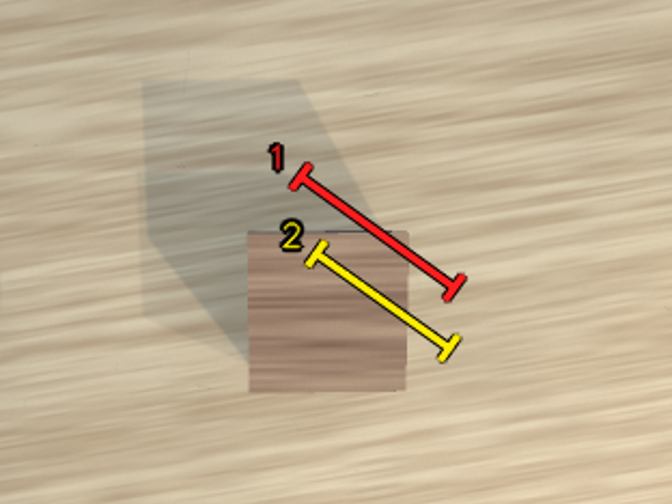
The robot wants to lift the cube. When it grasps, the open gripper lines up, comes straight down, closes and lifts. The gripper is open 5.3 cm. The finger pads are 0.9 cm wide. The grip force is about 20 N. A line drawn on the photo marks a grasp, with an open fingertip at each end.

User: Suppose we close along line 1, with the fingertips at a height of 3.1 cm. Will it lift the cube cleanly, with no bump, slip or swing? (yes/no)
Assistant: no
